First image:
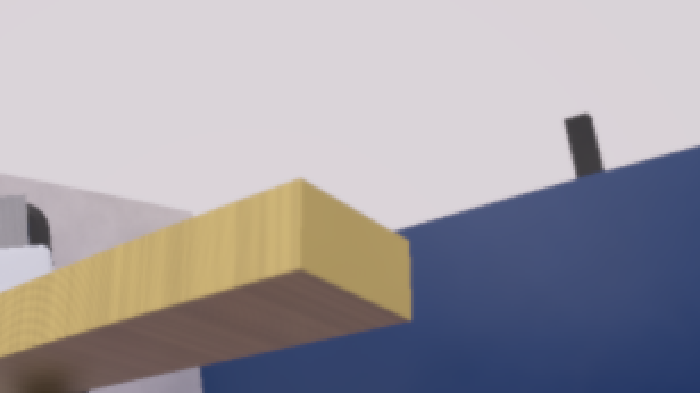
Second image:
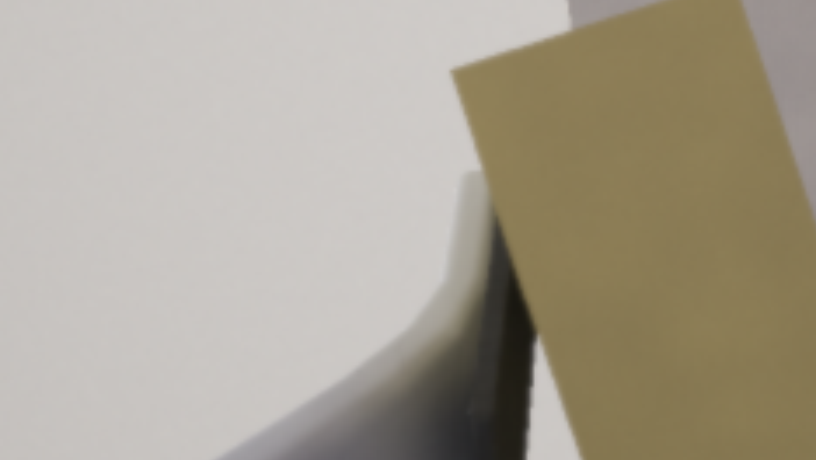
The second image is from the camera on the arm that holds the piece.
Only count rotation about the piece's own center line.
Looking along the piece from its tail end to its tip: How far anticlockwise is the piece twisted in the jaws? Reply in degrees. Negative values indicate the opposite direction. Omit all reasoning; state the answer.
+16

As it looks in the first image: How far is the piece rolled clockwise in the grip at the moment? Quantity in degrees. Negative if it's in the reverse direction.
+16
